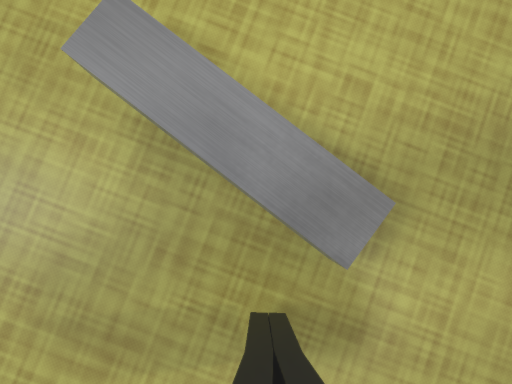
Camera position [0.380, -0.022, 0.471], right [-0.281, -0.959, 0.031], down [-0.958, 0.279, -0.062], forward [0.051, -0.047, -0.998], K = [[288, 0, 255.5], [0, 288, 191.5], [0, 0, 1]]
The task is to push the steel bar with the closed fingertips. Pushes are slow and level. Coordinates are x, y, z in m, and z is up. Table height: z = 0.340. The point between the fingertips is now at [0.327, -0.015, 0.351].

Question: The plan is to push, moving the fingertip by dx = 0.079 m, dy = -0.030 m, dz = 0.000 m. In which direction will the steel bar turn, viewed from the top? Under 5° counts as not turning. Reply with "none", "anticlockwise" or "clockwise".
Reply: anticlockwise
